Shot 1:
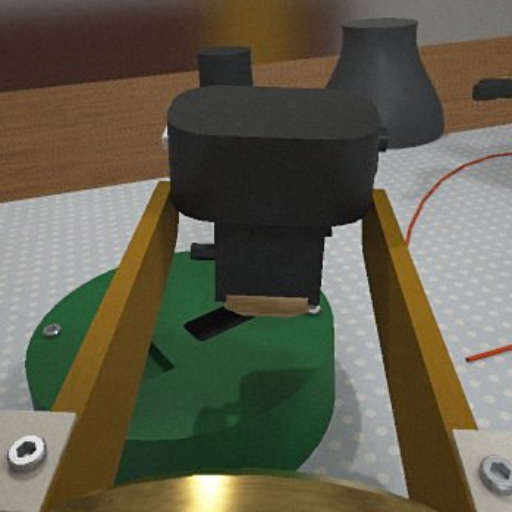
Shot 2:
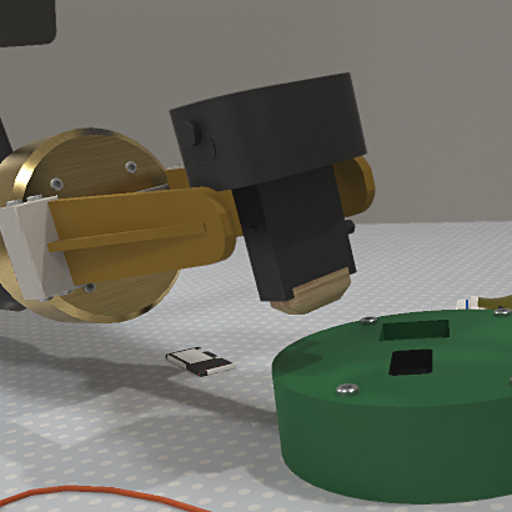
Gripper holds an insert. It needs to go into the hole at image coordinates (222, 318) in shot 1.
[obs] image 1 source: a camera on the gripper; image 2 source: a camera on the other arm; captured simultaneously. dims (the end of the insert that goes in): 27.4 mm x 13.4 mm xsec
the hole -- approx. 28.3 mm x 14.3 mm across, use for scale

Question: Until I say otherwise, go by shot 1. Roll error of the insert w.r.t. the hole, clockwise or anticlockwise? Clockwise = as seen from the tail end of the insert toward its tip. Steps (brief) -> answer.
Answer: Across its tip, its midline runs from (240, 306) to (293, 308)
Matched to the hole, that would run from (244, 317) to (288, 297)
So it's rolled about 38° clockwise
Final answer: clockwise

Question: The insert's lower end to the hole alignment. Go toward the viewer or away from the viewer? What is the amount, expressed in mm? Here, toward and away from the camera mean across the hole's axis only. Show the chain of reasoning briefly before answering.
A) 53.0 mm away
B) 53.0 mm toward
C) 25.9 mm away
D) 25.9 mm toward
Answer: Shot 1: tip at (266, 307), hole at (222, 318)
Shot 2: tip at (314, 306), hole at (411, 361)
Let g be the gap along the axis, d the offset away from shot 1's camera, and s the offset to the right in shot 1
s ≈ 15.9 mm
In shot 1 it looks 2.0 mm out along the axis: 0.82 g + 0.57 d - 0.02 s = 2.0
In shot 2 it looks 20.6 mm out along the axis: 0.96 g - 0.17 d - 0.24 s = 20.6
Solving: g = 20.8 mm, d = -25.9 mm
Final answer: C

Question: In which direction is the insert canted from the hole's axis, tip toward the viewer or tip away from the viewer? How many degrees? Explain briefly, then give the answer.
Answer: If it were straight, the insert would be seen about 56° from end-on
It's seen about 50° from end-on
Its tail end leans 56 - 50 = 6° toward the viewer, so its tip points away from the viewer
Final answer: 6 deg away

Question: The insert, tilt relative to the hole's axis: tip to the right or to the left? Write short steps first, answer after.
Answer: Tip at (266, 307)
50 mm back along its center line: (271, 172)
If it were straight, that would be at (258, 165)
The difference has a component of 11.6 px to the right
At about 3.36 px/mm, that's 11.6 / 3.36 = 3.5 mm
Its tail end leans asin(3.5 / 50) = 4° that way, so its tip points to the left
Final answer: left

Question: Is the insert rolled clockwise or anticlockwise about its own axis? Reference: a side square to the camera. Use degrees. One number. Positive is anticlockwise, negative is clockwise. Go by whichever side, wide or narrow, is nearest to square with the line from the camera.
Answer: 0
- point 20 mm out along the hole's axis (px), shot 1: (218, 273)
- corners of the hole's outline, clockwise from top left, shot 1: (181, 324), (242, 297), (263, 313), (200, 343)
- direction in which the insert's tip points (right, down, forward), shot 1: [-0.02, 0.90, 0.44]
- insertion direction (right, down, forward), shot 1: [0.05, 0.94, 0.34]
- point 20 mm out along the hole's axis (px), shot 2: (407, 303)
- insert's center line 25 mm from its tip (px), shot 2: (296, 232)
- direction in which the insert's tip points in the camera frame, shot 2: [0.21, 0.94, 0.28]
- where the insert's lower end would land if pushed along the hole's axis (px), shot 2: (321, 366)
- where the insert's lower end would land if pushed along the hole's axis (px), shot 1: (270, 360)

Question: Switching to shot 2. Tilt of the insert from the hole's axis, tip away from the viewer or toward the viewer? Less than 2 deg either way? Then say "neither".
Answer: neither
